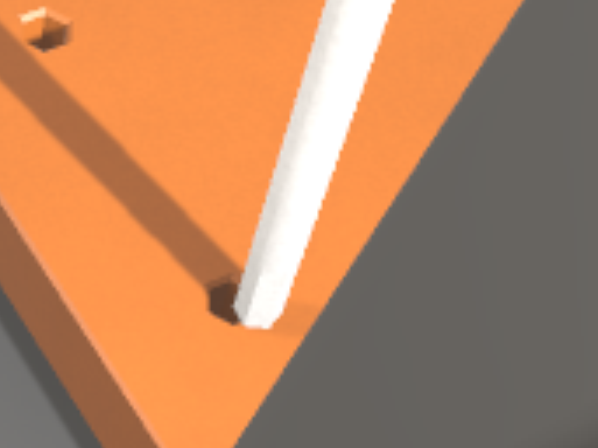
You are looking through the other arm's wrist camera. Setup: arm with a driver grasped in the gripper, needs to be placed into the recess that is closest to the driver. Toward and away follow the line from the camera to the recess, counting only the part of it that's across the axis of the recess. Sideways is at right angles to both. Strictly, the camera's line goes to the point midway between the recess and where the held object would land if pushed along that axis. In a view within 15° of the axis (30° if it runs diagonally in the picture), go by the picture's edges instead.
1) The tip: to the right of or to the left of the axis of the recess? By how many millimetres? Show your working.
Tip at (257, 311), recess at (232, 299)
Gap along the axis ≈ 0.3 mm
Pushed straight in, it lands at (256, 313)
Its miss has a component of 27.0 px to the right
Scale that way ≈ 9.17 px/mm
Offset = 27.0 / 9.17 = 2.9 mm
Final answer: Right, 2.9 mm
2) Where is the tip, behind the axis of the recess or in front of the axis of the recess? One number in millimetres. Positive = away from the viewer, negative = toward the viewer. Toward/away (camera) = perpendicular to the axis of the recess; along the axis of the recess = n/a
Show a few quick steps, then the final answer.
Tip at (257, 311), recess at (232, 299)
Gap along the axis ≈ 0.3 mm
Pushed straight in, it lands at (256, 313)
Its miss has a component of 5.6 px toward the viewer
Scale that way ≈ 7.39 px/mm
Offset = 5.6 / 7.39 = 0.8 mm
Final answer: -0.8
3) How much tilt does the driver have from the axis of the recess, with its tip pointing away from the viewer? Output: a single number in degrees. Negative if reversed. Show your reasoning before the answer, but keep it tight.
If it were straight, the driver would be seen about 40° from end-on
It's seen about 37° from end-on
Its top leans 40 - 37 = 3° toward the viewer, so its tip points away from the viewer
Final answer: 3
